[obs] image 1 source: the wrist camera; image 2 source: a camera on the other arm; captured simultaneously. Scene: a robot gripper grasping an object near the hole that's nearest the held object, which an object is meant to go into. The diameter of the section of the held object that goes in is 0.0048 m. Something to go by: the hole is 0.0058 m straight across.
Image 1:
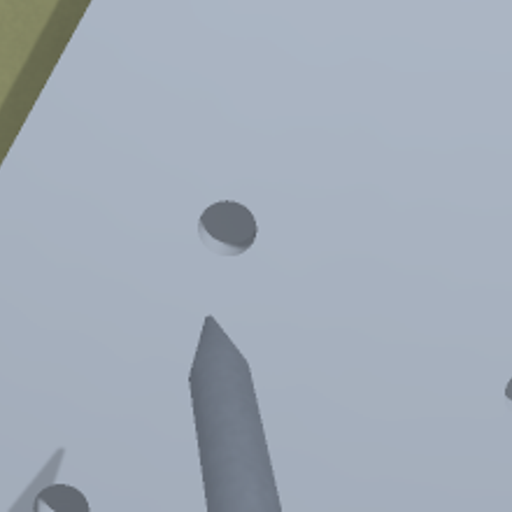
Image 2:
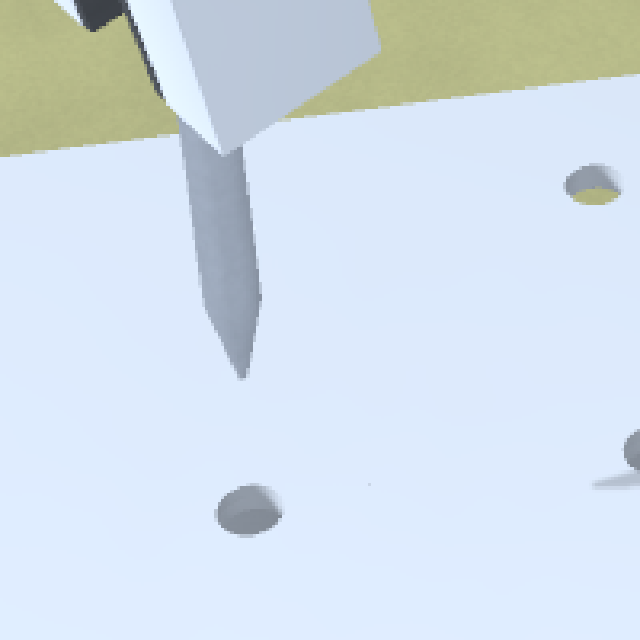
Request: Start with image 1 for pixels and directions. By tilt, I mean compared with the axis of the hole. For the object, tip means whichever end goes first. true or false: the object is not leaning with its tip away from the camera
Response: true

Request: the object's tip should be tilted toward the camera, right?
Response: no

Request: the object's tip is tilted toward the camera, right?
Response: yes

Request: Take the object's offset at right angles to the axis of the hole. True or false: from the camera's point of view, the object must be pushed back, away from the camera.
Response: False

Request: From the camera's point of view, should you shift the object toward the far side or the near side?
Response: The near side

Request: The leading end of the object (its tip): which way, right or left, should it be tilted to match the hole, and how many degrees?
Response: Right, 15°

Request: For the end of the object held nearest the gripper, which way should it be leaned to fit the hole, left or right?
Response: left
